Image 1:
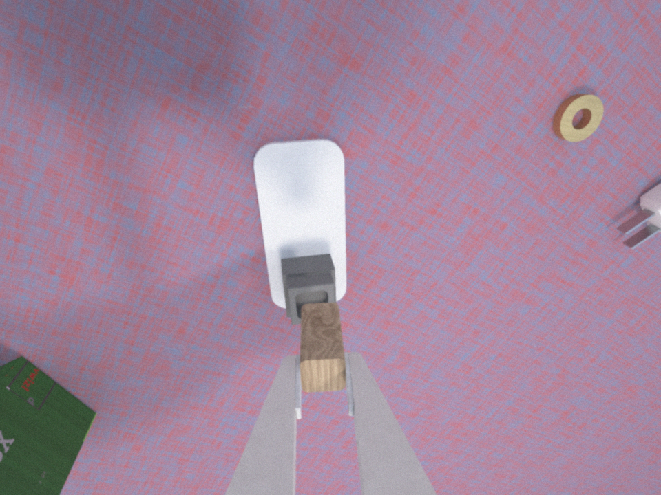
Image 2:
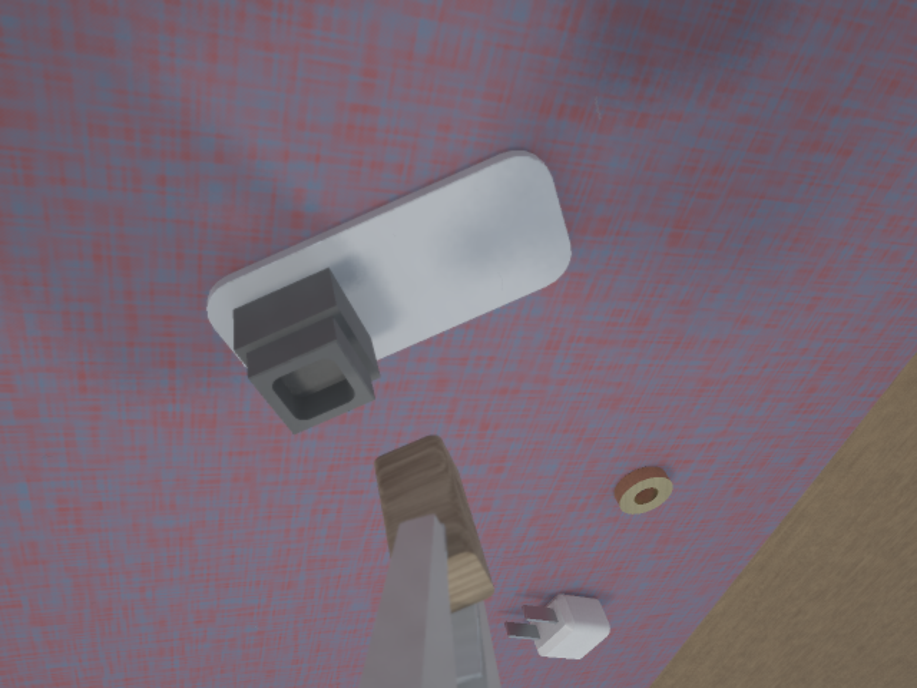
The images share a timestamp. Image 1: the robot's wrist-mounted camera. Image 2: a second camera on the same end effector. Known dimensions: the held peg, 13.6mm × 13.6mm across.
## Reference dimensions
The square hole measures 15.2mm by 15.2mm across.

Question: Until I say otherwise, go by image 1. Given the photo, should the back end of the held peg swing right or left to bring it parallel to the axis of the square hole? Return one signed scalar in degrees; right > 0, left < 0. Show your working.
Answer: Tip at (320, 318)
20 mm back along its center line: (322, 357)
If it were straight, that would be at (328, 357)
The difference has a component of 6.2 px left
At about 3.12 px/mm, that's 6.2 / 3.12 = 2.0 mm
Its back end leans asin(2.0 / 20) = 6° that way, so its tip points right
Answer: 6

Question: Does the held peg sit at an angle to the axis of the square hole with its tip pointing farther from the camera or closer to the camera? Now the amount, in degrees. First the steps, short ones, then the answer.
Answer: Tip at (320, 318)
20 mm back along its center line: (322, 357)
If it were straight, that would be at (328, 357)
The difference has a component of 0.6 px closer to the camera
At about 2.27 px/mm, that's 0.6 / 2.27 = 0.3 mm
Its back end leans asin(0.3 / 20) = 1° that way, so its tip points farther from the camera
Answer: 1 deg farther

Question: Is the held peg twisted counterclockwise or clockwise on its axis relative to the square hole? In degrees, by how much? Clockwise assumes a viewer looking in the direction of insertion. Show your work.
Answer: Across its tip, its midline runs from (302, 318) to (339, 317)
Matched to the square hole, that would run from (302, 319) to (339, 316)
So it's rolled about 1° clockwise
Answer: 1 deg clockwise

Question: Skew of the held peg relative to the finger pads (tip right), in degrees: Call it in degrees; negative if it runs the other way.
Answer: 0

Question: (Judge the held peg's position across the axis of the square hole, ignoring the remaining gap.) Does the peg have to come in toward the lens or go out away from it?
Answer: out

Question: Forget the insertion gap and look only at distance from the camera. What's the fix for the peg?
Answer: Move it away from the camera.
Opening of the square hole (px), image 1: (312, 304)
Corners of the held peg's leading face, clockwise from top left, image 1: (300, 304), (338, 302), (339, 331), (303, 333)
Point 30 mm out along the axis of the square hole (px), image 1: (320, 350)
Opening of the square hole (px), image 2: (314, 390)
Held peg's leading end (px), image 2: (417, 468)
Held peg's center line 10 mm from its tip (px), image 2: (426, 507)
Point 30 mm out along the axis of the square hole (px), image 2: (329, 495)
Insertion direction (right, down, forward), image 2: [-0.25, -0.63, 0.74]
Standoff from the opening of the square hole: 31.9 mm
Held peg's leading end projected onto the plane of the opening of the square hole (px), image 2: (388, 360)
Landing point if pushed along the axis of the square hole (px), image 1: (311, 272)

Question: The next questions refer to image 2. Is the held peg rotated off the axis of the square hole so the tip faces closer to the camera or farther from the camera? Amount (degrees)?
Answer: 6 deg farther

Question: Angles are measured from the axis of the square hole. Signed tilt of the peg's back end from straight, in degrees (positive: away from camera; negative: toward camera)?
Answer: -6°

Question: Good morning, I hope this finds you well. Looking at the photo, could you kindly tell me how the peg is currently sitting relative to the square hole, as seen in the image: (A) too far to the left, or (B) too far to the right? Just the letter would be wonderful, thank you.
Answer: B

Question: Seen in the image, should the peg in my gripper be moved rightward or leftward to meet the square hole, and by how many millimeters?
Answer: Leftward, 17.4 mm
